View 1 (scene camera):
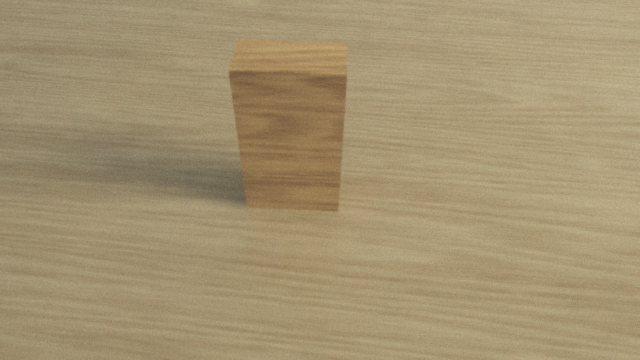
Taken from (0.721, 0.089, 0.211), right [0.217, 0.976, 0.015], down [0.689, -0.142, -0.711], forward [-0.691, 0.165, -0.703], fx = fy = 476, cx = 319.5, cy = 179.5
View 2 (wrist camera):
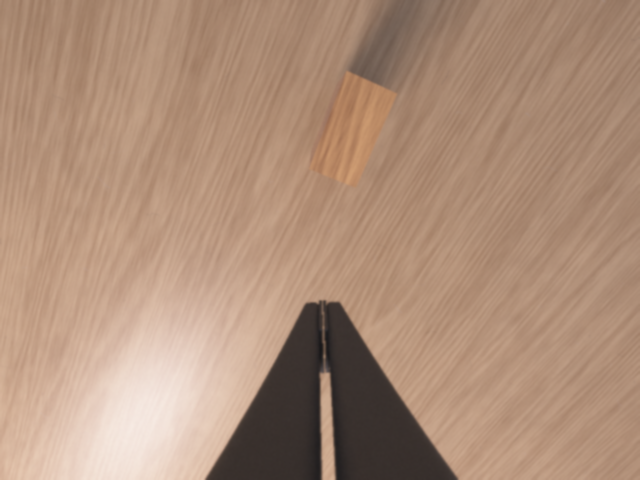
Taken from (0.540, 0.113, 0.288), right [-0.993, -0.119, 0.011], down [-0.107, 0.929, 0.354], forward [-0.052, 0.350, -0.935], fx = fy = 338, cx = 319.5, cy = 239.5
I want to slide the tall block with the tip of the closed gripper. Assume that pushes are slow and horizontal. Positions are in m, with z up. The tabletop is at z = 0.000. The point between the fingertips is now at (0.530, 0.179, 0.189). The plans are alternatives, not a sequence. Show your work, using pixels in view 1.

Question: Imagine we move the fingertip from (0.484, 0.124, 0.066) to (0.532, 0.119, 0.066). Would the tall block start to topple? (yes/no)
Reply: Center of mass: (292, 132)
Path: (285, 67) to (292, 119)
The push is 0.066 m up, and the edge of the base is 0.015 m past the center of mass.
Tipping takes table friction over about 0.2, and most tables have more.
Answer: yes

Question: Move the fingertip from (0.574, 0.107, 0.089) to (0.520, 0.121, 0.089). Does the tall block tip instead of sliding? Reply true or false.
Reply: Center of mass: (292, 132)
Path: (278, 137) to (290, 63)
The push is 0.089 m up, and the edge of the base is 0.015 m past the center of mass.
Tipping takes table friction over about 0.2, and most tables have more.
Answer: true
